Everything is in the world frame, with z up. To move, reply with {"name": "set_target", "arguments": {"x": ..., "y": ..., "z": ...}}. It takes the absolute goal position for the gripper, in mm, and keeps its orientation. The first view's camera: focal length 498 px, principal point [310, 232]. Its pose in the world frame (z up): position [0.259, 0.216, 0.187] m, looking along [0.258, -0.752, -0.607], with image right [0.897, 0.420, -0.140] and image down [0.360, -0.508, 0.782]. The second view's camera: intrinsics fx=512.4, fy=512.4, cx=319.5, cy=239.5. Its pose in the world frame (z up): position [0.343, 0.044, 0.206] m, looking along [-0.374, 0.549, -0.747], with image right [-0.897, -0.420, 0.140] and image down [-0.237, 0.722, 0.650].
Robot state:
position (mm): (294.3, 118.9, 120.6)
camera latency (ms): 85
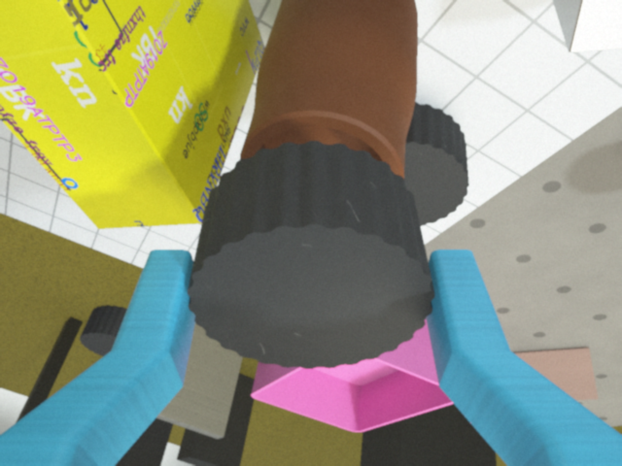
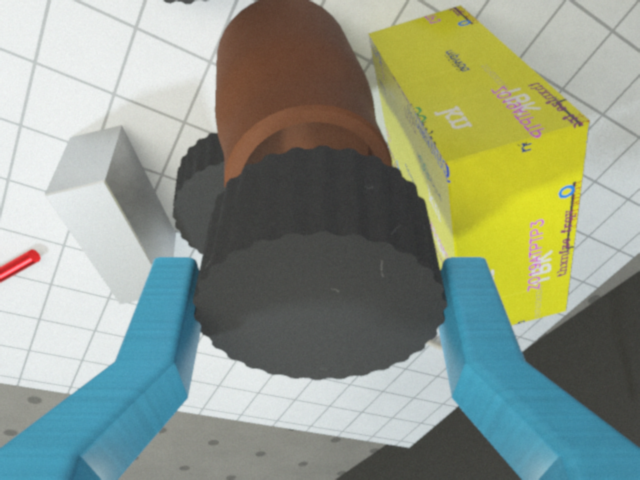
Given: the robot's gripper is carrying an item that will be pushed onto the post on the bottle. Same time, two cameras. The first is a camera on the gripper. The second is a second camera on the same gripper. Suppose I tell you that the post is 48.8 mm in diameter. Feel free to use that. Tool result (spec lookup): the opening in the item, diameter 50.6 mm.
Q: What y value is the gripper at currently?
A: 118.9 mm
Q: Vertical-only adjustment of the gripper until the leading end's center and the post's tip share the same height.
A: {"name": "set_target", "arguments": {"x": 294.3, "y": 118.9, "z": 101.0}}
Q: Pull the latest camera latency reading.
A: 85 ms
